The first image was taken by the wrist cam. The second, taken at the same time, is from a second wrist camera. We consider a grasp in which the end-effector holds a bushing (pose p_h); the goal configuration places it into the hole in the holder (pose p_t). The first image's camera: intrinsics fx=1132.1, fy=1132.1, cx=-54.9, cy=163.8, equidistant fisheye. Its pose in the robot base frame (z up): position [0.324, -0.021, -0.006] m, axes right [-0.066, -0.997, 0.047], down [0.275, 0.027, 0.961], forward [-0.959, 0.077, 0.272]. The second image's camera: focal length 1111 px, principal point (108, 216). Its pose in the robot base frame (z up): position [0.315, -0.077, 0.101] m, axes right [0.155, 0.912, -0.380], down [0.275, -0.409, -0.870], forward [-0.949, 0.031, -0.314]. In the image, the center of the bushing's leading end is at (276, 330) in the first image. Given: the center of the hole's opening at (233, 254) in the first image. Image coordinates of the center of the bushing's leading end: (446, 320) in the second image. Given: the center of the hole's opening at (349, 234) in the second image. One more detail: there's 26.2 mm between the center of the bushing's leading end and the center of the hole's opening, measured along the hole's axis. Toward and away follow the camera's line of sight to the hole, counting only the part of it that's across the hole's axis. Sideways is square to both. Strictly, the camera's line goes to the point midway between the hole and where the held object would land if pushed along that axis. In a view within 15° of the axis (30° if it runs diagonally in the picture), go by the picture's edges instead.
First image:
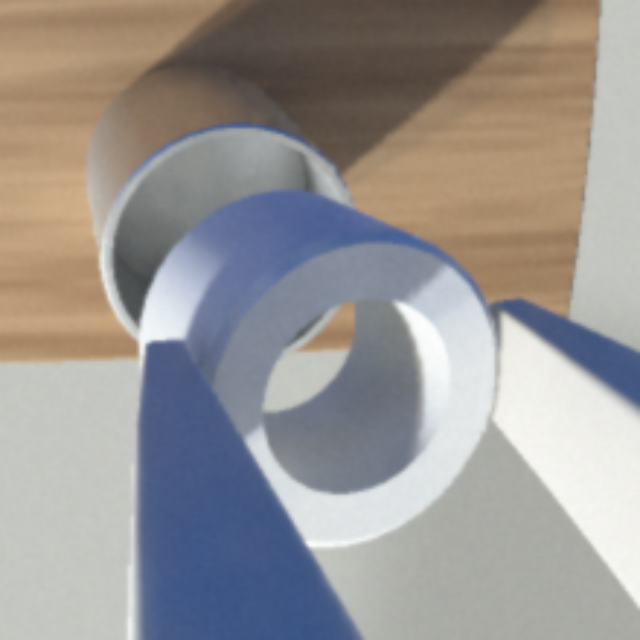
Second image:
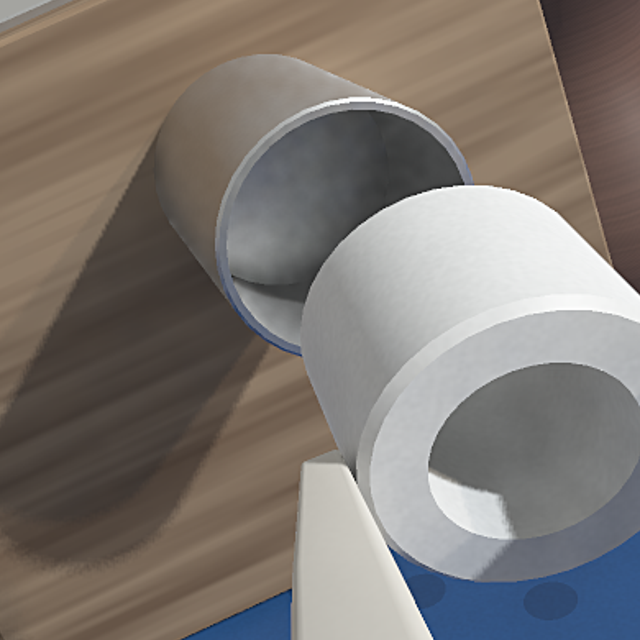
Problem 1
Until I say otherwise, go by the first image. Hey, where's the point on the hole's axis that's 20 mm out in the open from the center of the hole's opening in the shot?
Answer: (264, 317)
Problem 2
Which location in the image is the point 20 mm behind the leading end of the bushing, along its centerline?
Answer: (352, 393)
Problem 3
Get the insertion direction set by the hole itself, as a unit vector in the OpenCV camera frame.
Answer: [0.07, -0.27, 0.96]
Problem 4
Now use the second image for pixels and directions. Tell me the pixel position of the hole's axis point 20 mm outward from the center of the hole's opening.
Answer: (418, 289)
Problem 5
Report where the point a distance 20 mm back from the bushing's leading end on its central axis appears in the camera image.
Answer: (528, 443)
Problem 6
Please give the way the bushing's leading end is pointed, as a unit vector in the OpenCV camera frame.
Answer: [-0.07, -0.44, 0.90]
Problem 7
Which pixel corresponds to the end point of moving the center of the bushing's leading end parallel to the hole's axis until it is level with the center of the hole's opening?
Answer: (352, 243)
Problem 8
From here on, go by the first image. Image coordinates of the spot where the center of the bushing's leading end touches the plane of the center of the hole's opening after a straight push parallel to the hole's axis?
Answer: (234, 245)
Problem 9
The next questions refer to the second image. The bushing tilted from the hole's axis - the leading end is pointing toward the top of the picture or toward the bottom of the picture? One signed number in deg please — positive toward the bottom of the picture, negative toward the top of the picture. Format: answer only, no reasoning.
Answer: -9.8
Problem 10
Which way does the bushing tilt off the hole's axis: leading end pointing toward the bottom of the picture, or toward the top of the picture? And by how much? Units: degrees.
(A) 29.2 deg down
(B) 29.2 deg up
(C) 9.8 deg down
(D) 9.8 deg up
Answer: D
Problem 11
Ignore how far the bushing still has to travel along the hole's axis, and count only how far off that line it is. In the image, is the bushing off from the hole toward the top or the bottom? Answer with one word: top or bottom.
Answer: bottom
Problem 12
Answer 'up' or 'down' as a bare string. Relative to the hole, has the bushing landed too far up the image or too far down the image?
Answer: down
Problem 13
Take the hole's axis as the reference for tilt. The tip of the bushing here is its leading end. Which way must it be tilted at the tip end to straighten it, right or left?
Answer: left
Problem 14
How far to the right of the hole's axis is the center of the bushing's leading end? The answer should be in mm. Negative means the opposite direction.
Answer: 0.4
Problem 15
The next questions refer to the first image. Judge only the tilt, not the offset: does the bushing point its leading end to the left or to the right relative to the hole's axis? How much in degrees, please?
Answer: Left, 10.5 deg
